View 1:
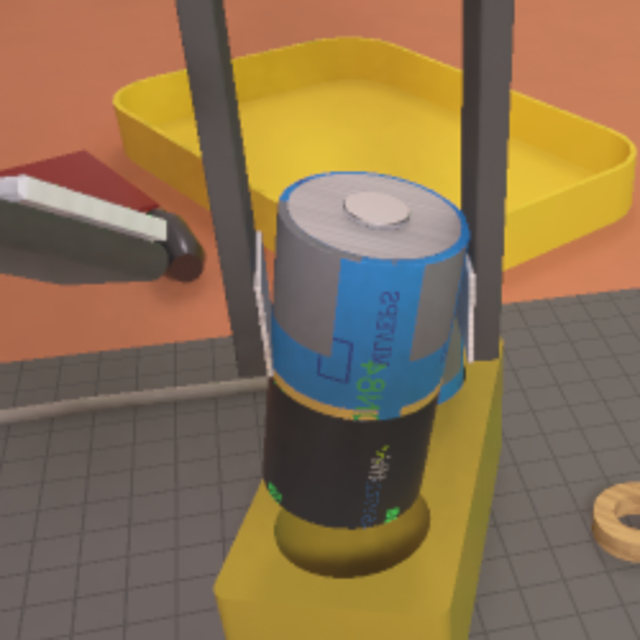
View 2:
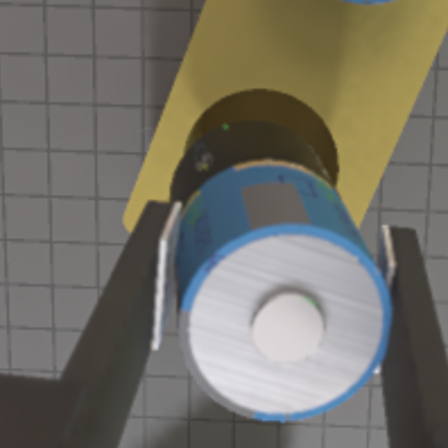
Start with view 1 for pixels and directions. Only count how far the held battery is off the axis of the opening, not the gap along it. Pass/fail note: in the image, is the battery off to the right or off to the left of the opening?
Off to the left
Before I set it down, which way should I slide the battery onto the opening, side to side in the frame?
Right
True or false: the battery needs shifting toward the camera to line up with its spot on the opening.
False
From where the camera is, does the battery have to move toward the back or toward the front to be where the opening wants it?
back
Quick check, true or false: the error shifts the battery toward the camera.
True
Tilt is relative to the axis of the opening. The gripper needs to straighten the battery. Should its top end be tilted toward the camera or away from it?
away
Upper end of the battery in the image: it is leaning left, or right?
right
